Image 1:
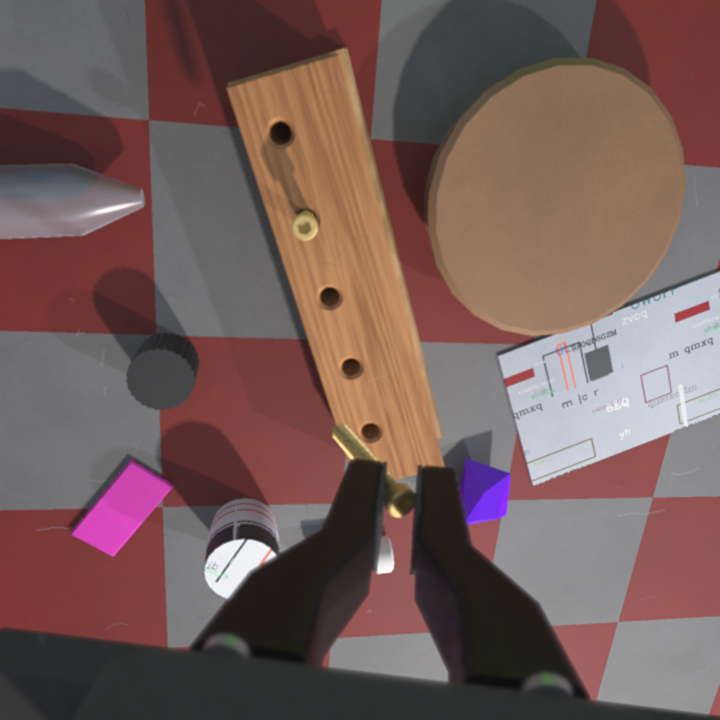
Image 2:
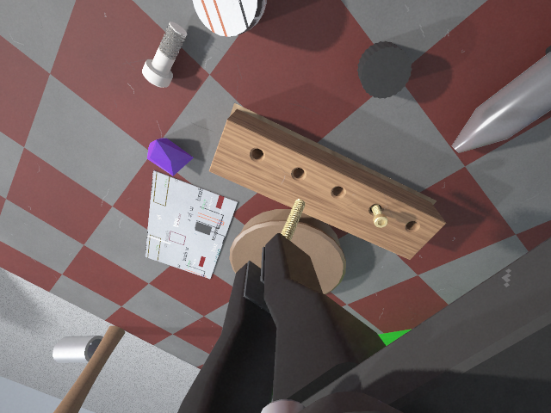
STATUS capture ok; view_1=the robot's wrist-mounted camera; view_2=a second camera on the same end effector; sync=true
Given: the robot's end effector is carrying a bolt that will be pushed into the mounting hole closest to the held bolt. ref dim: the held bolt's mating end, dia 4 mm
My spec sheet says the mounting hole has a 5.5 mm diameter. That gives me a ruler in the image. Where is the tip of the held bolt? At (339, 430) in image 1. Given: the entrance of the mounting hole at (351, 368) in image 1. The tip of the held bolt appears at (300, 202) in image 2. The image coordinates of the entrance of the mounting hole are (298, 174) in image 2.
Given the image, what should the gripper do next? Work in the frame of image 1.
Tilt the bolt's tail end 23 degrees left and 2 degrees toward the camera, pivoting on its tip. Shift the bolt 3.8 mm right and 1.4 mm toward the camera. Then push it straight in.
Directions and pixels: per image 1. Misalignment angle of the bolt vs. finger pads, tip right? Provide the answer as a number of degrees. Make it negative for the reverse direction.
-32
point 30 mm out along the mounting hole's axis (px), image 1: (354, 418)
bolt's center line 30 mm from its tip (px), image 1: (401, 502)
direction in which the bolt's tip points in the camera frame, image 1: [-0.43, -0.37, 0.83]
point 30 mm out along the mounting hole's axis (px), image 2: (297, 206)
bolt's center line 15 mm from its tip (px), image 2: (287, 234)
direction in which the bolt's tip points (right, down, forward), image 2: [0.35, -0.71, 0.62]
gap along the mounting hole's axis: 33.2 mm
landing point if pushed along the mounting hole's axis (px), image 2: (301, 166)
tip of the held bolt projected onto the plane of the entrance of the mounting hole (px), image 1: (337, 373)
